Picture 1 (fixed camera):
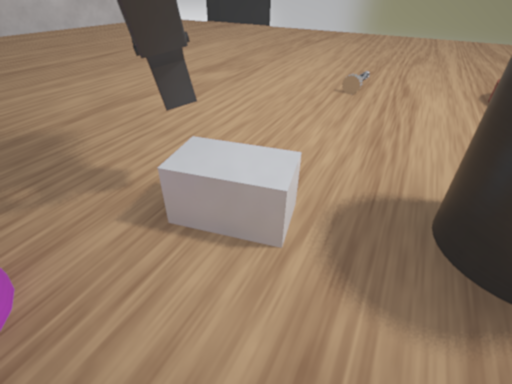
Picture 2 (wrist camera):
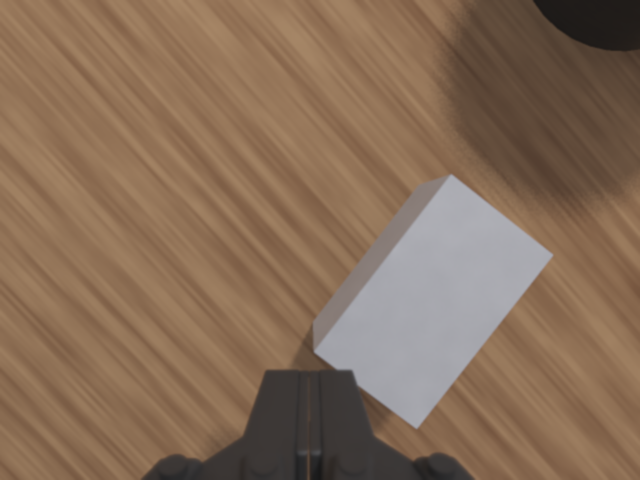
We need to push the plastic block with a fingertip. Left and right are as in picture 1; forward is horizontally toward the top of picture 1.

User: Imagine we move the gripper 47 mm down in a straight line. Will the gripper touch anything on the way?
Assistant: Yes.
